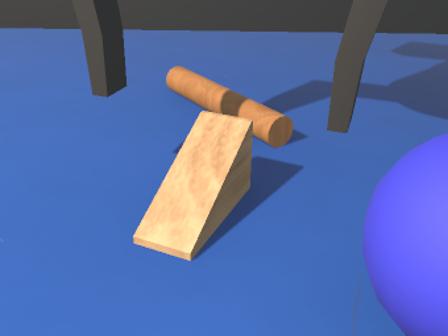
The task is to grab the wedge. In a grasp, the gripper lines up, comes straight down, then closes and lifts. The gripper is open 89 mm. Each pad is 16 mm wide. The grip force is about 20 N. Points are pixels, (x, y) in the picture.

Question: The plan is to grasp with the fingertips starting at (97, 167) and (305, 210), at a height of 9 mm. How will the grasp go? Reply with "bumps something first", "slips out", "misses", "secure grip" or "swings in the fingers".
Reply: secure grip
